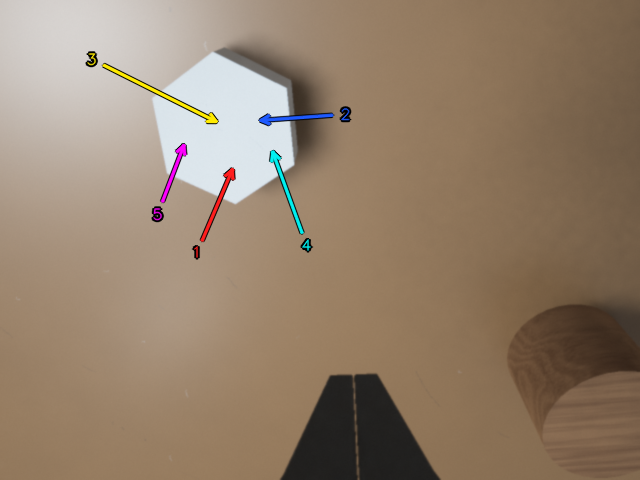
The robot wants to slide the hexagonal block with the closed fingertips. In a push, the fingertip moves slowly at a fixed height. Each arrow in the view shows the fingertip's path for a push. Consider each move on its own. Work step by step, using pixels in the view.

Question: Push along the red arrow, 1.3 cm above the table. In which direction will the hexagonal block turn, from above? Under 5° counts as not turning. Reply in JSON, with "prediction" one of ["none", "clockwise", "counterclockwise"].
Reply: Center of mass: (229, 126)
Path: (202, 240) to (232, 169)
Looking along the push, its line passes 0.8 cm right of the center of mass.
Pushing on the right turns it counterclockwise.
Answer: {"prediction": "counterclockwise"}

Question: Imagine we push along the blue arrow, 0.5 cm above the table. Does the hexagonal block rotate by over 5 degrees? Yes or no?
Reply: Center of mass: (229, 126)
Path: (331, 115) to (261, 120)
The line of the push goes through the center of mass.
That leaves almost no lever to turn it.
Answer: No
